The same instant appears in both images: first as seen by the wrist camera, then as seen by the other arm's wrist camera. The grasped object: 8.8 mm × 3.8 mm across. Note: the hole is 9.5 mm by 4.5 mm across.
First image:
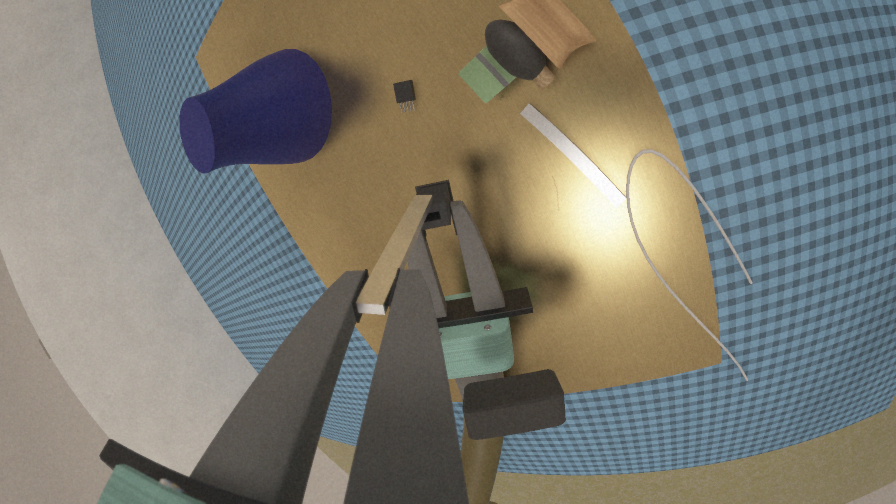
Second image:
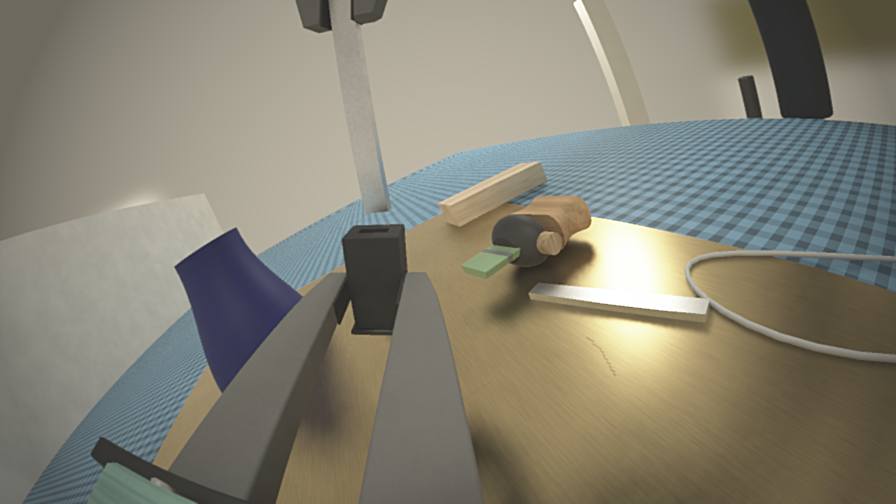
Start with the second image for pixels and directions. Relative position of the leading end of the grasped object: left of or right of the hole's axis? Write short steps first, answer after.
Tip at [378, 211], hole at [373, 230]
Gap along the axis ≈ 3.3 mm
Pushed straight in, it lands at [379, 220]
Its miss has a component of 6.3 px right
Scale that way ≈ 2.93 px/mm
Offset = 6.3 / 2.93 = 2.2 mm
Answer: Right
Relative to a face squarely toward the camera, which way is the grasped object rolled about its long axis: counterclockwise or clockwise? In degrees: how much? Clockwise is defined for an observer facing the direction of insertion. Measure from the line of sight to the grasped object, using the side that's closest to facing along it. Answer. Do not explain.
Clockwise, 25°
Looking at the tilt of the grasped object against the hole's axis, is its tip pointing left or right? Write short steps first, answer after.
Tip at [378, 211]
50 mm back along its center line: [352, 70]
If it were straight, that would be at [371, 67]
The difference has a component of 18.5 px left
At about 3.01 px/mm, that's 18.5 / 3.01 = 6.1 mm
Its back end leans asin(6.1 / 50) = 7° that way, so its tip points right
Answer: Right
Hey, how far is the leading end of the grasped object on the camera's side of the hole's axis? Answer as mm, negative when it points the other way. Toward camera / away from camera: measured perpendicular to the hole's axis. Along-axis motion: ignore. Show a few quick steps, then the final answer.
The second image: tip at [378, 211], hole at [373, 230]
The first image: tip at [423, 198], hole at [431, 217]
Let g be the gap along the axis, d the offset away from the second image's camera, and s the offset to the right in the second image
s ≈ 2.1 mm
In the second image it looks 6.6 mm out along the axis: 0.95 g + 0.3 d = 6.6
In the first image it looks -8.5 mm out along the axis: 0.39 g - 0.74 d - 0.54 s = -8.5
Solving: g = 3.3 mm, d = 11.7 mm
Answer: -11.7
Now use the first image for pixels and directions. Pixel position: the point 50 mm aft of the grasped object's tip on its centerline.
[398, 249]
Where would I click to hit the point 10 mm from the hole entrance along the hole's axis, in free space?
[429, 224]
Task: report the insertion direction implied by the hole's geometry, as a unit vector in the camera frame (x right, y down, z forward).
[0.01, -0.49, 0.87]
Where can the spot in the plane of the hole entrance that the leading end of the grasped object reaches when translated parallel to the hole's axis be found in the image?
[424, 196]
